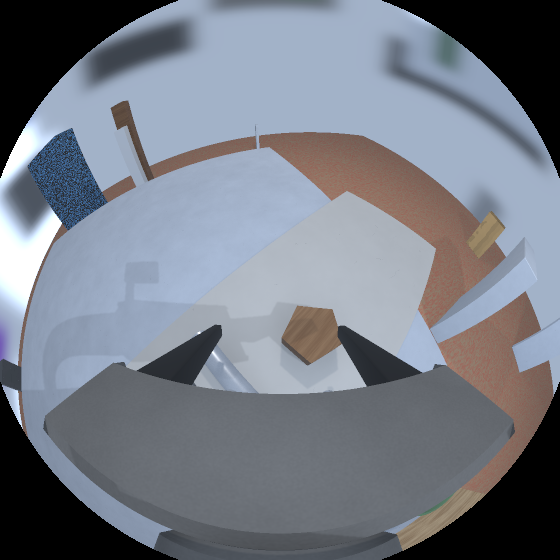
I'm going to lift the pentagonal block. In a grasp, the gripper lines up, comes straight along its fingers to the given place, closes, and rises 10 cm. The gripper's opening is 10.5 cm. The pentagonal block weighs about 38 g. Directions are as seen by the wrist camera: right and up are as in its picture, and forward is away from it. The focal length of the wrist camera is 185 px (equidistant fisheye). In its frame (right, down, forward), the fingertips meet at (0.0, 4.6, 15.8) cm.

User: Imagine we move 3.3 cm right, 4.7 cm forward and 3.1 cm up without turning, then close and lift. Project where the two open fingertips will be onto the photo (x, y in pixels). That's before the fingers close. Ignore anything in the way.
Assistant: (262, 293) and (353, 293)

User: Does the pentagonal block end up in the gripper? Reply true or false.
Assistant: false

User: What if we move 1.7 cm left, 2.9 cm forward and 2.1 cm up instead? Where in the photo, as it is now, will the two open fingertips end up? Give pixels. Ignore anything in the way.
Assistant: (214, 302) and (314, 304)

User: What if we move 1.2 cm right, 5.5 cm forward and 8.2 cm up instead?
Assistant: (245, 249) and (333, 250)
